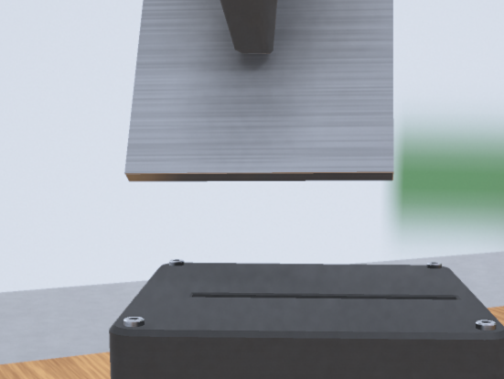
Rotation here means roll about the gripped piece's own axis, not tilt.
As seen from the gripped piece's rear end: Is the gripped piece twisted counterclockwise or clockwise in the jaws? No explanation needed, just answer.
counterclockwise
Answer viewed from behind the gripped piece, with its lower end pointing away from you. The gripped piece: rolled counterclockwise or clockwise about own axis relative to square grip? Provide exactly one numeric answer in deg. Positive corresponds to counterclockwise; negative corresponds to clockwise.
23
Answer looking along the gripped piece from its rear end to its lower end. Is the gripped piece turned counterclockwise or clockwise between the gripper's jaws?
counterclockwise
